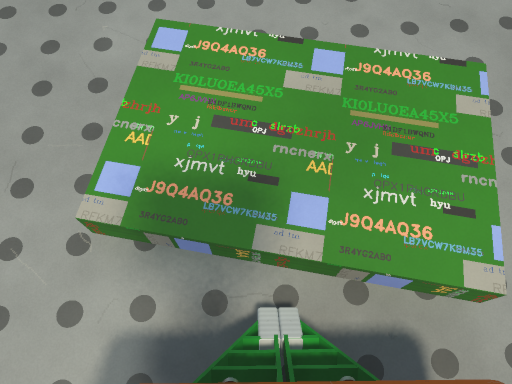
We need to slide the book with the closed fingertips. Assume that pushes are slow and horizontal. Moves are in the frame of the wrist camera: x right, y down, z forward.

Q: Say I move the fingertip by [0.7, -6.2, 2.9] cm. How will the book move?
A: It slides along with almost no turn.
